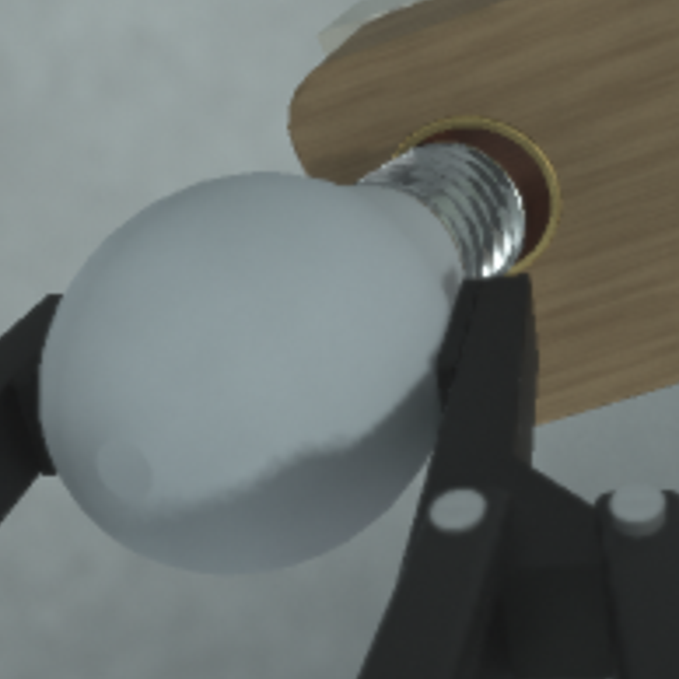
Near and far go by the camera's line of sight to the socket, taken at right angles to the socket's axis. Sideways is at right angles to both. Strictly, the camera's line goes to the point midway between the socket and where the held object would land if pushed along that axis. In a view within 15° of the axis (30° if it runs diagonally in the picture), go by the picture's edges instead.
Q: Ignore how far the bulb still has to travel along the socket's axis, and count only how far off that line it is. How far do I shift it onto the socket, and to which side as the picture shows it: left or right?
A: 2 mm to the right

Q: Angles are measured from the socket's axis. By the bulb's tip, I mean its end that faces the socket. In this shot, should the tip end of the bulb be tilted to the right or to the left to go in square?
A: It should be tilted to the left.

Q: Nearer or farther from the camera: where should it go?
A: nearer

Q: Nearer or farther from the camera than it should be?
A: farther

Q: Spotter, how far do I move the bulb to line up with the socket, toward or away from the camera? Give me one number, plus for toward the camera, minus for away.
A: +1 mm
